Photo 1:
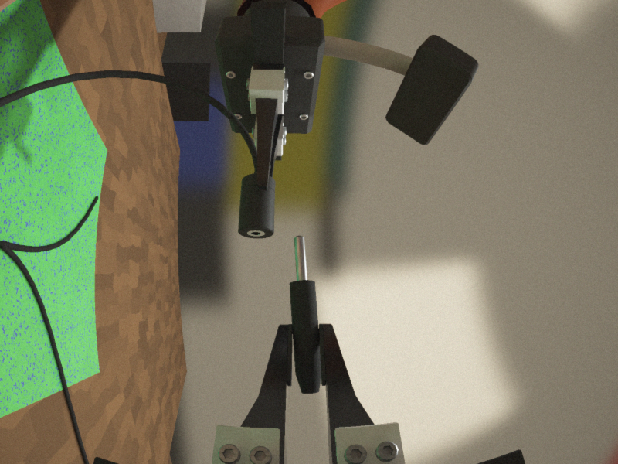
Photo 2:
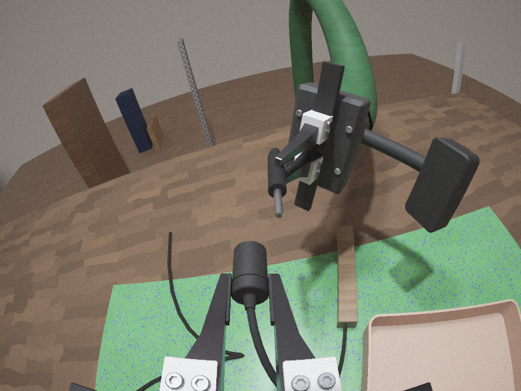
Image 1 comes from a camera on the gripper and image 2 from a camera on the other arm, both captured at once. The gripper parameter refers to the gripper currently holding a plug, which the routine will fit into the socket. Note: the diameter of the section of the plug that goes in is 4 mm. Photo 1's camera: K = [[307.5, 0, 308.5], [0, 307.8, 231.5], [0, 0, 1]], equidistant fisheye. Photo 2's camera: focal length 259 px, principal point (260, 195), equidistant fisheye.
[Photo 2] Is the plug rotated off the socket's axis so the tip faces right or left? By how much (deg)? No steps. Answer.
left, 2.4°
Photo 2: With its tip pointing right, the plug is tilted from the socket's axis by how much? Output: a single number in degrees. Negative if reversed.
-2.4
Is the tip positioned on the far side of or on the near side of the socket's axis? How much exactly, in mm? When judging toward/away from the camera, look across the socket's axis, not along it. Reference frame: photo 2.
near side, 16.8 mm
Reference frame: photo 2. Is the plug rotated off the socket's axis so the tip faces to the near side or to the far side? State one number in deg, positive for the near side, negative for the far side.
-2.9
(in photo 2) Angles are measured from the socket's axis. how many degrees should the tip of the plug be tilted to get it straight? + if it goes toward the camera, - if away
+2.9°
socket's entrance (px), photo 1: (255, 233)
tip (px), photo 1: (299, 236)
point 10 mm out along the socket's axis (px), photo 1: (255, 256)
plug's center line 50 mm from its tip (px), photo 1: (308, 370)
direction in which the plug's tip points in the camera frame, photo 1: [-0.07, -0.93, 0.35]
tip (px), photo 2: (278, 215)
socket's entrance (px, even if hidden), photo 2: (250, 251)
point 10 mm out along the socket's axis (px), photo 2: (250, 236)
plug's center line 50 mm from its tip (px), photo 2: (275, 158)
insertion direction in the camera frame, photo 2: [0.03, 0.58, -0.81]
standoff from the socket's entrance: 5.5 mm
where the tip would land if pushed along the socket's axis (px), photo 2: (279, 224)
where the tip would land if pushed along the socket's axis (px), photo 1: (298, 223)
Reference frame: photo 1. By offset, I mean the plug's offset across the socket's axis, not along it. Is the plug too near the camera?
Yes
